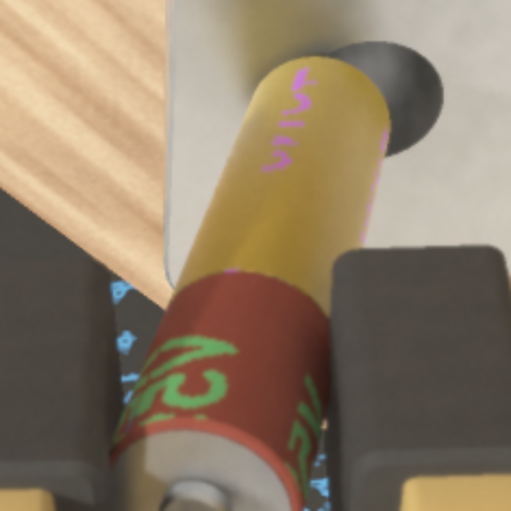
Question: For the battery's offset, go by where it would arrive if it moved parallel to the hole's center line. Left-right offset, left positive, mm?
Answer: 3.8 mm

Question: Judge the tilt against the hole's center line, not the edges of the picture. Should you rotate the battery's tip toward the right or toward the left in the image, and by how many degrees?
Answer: Toward the left, 10°

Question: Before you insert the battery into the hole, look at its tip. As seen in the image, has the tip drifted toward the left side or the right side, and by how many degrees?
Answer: The right side, 10 degrees

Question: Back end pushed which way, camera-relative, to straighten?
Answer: Away from the camera.
